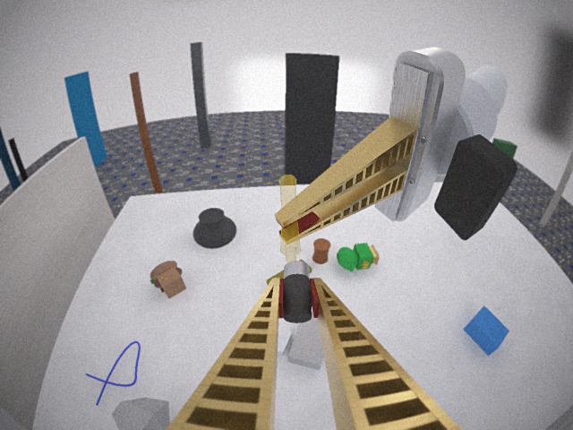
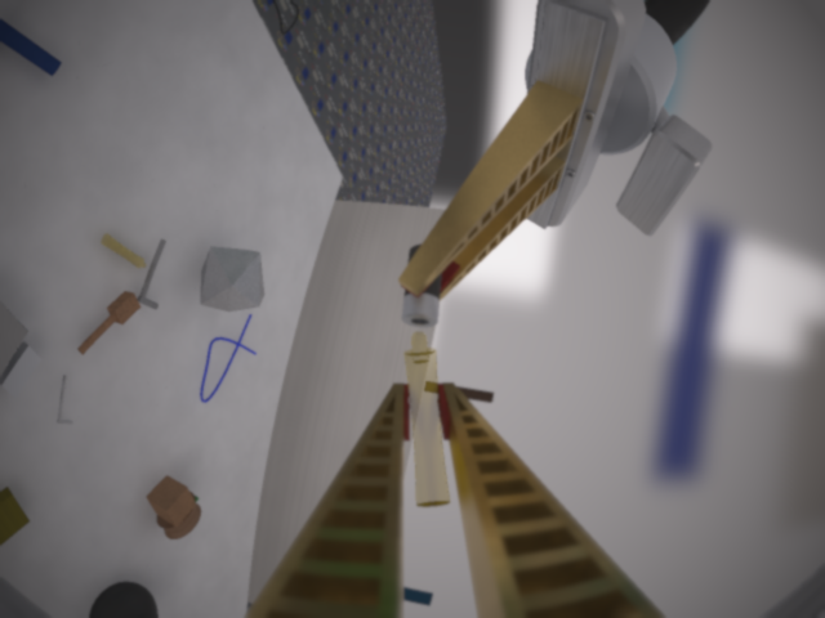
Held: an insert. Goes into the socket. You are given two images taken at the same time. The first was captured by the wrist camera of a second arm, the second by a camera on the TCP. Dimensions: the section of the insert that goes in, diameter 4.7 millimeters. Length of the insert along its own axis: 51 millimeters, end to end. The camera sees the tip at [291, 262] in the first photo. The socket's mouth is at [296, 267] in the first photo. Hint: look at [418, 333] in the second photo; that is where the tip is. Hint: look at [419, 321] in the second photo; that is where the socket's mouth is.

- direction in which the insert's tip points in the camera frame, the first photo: [0.03, 0.80, -0.60]
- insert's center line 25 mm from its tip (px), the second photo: [425, 415]
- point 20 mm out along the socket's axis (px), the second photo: [413, 387]
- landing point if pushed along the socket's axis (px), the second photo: [419, 324]
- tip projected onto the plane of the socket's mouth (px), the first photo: [291, 268]
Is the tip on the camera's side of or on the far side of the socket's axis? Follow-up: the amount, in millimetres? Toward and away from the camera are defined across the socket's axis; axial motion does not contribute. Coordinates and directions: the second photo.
2.3 mm to the far side
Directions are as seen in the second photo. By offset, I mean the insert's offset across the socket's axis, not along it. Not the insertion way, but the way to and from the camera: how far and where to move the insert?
2.3 mm closer to the camera
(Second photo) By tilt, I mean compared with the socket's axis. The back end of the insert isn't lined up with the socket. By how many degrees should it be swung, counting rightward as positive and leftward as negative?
-10°
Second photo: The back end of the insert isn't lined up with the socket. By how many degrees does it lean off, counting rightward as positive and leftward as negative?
+10°
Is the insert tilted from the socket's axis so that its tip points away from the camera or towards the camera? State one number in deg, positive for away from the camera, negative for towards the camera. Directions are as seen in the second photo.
0
